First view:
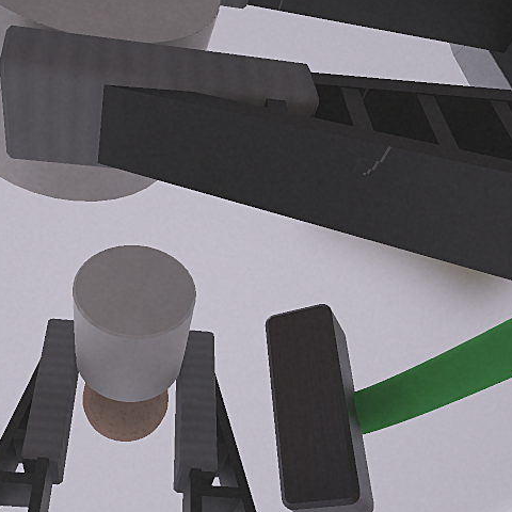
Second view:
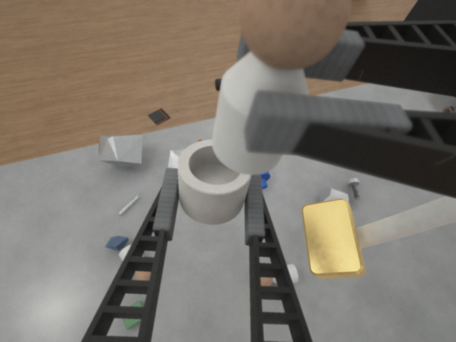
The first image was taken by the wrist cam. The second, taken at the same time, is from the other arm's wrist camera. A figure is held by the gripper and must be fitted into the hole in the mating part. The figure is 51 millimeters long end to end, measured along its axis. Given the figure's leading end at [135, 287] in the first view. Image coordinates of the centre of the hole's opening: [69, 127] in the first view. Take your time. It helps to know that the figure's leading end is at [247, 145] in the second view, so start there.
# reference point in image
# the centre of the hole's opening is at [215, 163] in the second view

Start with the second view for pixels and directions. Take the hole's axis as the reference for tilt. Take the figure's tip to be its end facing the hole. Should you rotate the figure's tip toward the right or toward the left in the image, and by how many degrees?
Toward the right, 3°
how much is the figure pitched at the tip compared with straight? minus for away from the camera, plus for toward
-8°
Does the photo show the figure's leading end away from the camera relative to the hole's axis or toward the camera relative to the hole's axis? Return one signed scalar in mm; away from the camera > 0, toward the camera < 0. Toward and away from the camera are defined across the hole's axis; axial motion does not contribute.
-14
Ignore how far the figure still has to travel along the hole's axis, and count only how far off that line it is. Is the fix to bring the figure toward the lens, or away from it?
Away from the lens, 14 mm.
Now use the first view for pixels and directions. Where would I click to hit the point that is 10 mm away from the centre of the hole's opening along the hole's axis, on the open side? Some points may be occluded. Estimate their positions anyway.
[63, 176]
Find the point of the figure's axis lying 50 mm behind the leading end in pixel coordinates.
[124, 415]
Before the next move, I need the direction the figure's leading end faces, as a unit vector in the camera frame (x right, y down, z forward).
[0.10, -0.62, -0.78]
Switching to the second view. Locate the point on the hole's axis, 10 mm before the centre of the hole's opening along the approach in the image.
[217, 147]
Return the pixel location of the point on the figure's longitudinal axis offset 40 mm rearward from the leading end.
[290, 19]
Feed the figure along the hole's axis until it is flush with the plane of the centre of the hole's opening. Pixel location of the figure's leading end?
[236, 193]
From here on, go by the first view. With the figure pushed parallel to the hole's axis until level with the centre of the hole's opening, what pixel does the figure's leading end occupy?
[169, 182]
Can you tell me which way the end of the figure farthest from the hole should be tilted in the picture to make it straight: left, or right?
Left
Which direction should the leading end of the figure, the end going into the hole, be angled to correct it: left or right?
right
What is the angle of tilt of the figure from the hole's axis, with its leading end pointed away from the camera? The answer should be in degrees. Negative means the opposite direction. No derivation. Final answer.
2
